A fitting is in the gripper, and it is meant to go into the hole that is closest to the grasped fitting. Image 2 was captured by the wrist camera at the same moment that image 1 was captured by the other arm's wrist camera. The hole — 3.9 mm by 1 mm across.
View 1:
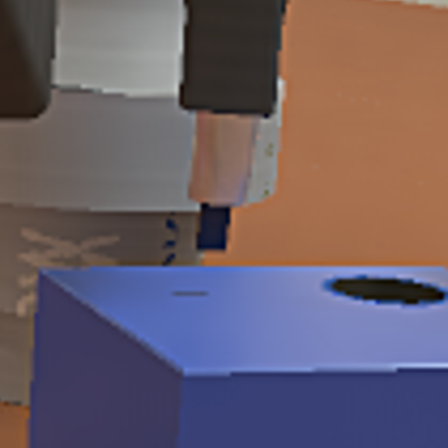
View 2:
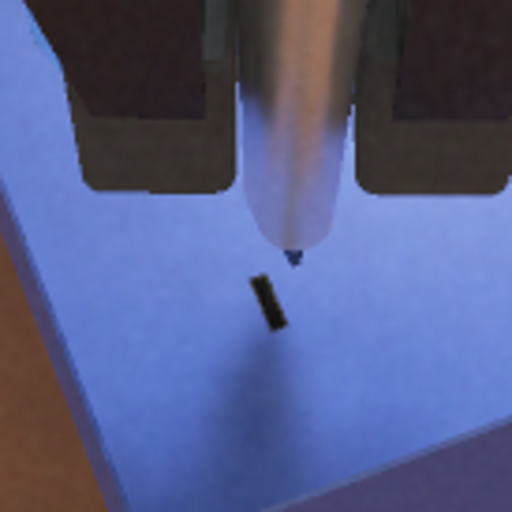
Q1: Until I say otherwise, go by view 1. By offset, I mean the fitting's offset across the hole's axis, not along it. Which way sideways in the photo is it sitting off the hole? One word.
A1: right
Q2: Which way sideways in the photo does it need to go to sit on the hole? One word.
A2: left
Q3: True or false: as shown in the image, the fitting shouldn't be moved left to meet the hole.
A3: False
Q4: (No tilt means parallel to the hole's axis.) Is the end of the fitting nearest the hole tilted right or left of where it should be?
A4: left
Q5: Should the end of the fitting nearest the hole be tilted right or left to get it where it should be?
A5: right
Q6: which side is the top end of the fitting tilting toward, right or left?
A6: right
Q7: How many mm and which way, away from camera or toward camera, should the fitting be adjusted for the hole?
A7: 1.1 mm away from the camera.
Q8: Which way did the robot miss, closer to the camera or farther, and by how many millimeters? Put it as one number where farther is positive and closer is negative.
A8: -1.1 mm
